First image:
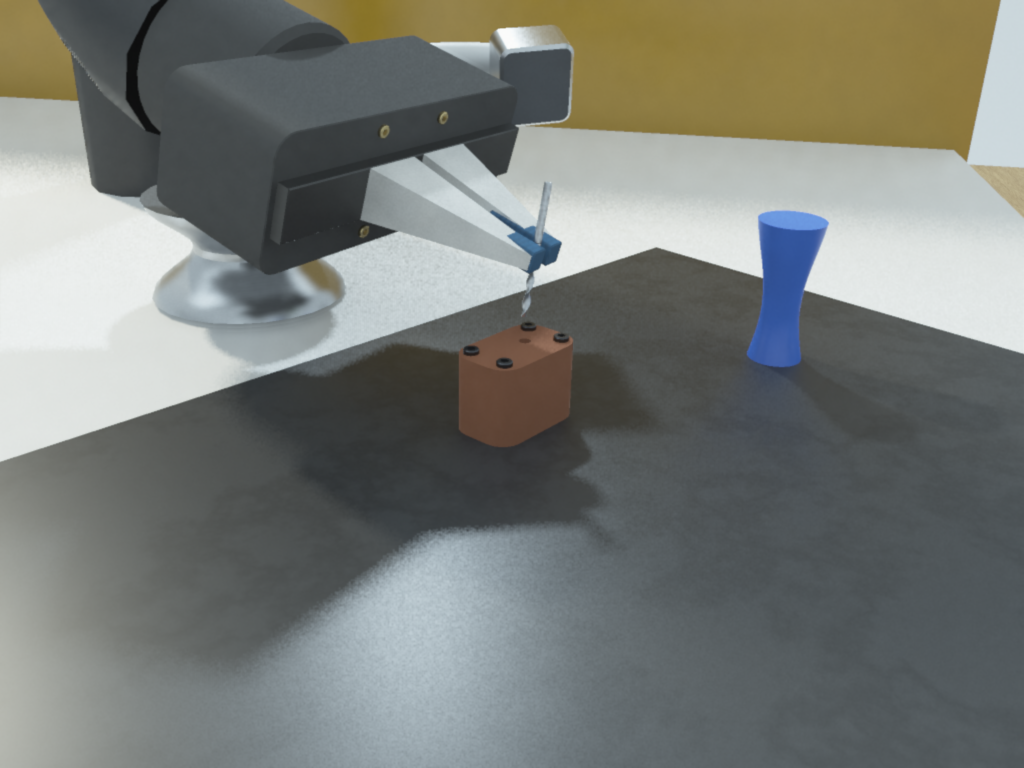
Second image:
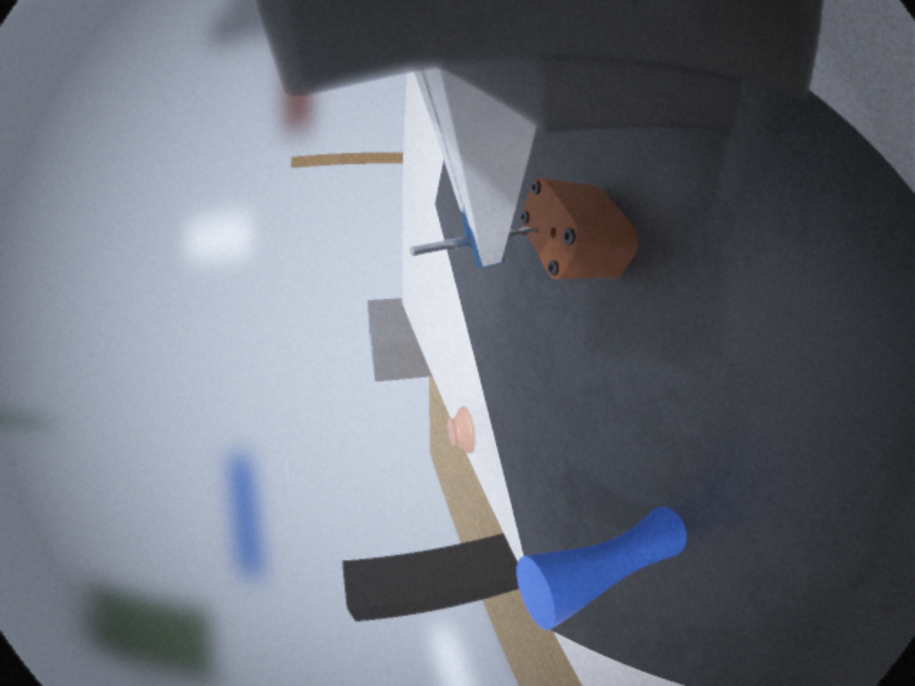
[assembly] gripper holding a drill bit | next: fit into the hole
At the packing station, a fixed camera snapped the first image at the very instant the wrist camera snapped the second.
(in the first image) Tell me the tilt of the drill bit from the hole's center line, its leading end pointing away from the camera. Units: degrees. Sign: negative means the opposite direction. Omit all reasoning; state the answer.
-12.8

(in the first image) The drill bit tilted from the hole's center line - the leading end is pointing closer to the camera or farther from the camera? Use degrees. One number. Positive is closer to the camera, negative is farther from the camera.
+12.8

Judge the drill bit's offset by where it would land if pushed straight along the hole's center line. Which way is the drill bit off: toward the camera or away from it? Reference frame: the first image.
Away from the camera, 2 mm.

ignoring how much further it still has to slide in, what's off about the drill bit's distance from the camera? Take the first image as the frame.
it's too far

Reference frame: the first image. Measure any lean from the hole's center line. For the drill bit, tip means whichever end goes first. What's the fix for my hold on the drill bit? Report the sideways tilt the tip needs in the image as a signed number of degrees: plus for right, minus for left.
8.7°

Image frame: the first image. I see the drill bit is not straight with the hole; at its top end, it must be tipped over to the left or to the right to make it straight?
It must be tipped to the left.
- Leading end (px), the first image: [523, 316]
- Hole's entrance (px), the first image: [524, 340]
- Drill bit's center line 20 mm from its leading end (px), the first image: [533, 262]
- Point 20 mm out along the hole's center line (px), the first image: [526, 289]
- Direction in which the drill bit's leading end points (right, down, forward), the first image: [-0.18, 0.96, 0.21]
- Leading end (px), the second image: [536, 229]
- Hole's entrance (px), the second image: [553, 232]
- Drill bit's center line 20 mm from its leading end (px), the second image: [492, 236]
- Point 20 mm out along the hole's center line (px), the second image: [505, 230]
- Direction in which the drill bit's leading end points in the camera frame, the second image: [0.86, -0.27, 0.43]
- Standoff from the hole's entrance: 9 mm
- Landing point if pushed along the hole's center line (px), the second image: [556, 231]
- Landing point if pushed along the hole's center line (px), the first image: [522, 338]
